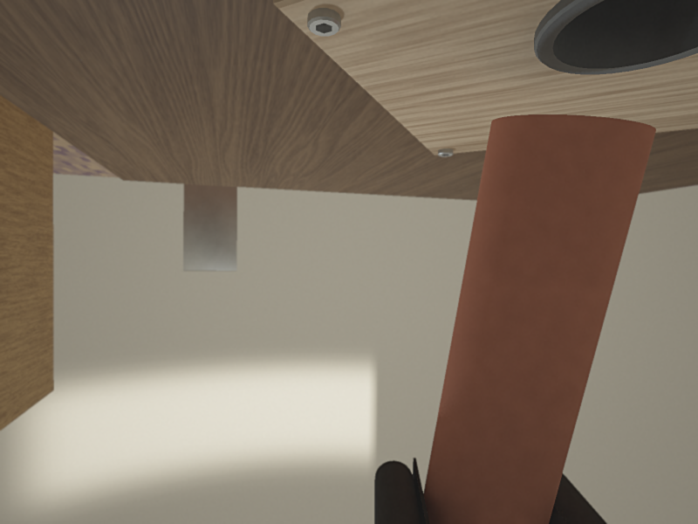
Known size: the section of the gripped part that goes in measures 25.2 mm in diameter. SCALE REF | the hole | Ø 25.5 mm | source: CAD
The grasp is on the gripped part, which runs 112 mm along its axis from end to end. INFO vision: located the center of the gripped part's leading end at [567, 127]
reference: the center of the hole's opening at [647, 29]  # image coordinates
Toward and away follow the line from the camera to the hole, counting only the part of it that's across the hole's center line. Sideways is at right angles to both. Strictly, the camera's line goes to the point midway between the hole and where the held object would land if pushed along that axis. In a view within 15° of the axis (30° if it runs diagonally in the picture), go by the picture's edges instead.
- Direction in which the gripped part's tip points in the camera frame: [0.11, -0.97, -0.23]
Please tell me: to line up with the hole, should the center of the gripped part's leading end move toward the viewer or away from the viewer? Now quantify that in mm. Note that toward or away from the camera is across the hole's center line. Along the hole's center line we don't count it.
4 mm toward
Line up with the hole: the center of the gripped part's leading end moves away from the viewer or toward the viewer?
Toward
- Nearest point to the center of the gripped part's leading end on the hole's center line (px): [645, 108]
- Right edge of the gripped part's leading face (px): [655, 130]
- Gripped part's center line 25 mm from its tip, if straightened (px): [564, 271]
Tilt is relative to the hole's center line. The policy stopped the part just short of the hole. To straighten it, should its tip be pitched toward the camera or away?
Its tip should be pitched away from the camera.
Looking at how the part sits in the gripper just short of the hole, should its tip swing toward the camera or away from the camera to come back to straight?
Its tip should swing 7° away from the camera.
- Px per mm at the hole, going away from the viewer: 3.3
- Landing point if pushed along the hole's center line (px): [568, 58]
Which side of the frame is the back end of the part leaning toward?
Left
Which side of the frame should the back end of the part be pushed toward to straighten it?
Right
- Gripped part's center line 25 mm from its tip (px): [535, 266]
